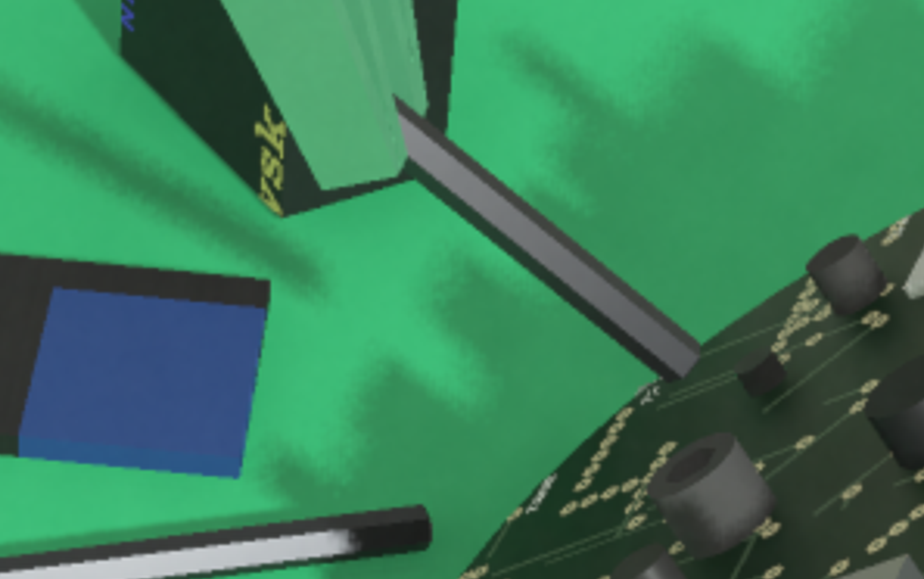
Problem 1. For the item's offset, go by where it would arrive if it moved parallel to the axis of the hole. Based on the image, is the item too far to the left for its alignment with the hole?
No
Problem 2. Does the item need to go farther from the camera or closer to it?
Closer to the camera, by 4.6 mm.
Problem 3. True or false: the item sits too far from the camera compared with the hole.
True
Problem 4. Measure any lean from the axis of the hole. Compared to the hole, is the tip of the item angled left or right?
Right.
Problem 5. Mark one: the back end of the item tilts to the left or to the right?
left
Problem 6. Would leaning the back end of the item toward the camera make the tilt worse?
Yes
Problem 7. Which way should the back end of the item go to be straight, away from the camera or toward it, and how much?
Away from the camera, 7 degrees.
